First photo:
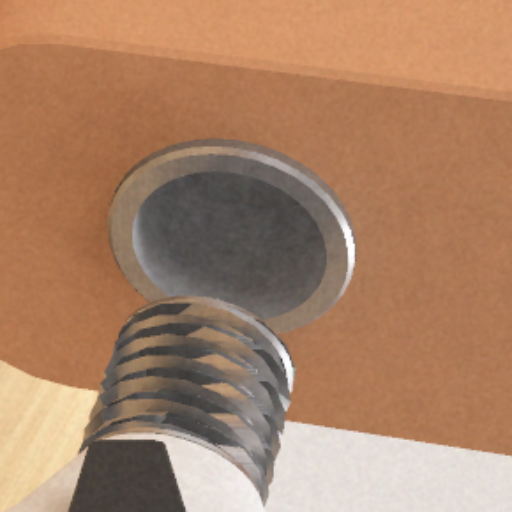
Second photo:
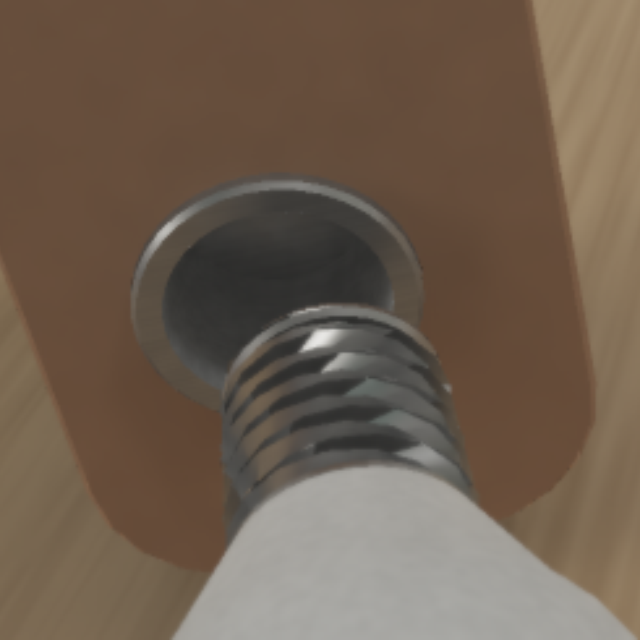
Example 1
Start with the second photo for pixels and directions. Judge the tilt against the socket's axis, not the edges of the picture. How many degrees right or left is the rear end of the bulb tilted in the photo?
2° right.

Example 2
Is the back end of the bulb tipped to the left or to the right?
right

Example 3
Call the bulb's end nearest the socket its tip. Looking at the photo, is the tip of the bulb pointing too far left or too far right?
It's pointing too far left.

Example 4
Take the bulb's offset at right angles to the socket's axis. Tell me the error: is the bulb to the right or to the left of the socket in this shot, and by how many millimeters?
To the right, 3.1 millimeters

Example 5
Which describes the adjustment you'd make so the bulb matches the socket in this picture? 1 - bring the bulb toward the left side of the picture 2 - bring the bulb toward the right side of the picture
1

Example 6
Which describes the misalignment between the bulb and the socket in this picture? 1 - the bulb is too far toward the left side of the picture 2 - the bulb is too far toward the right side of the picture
2
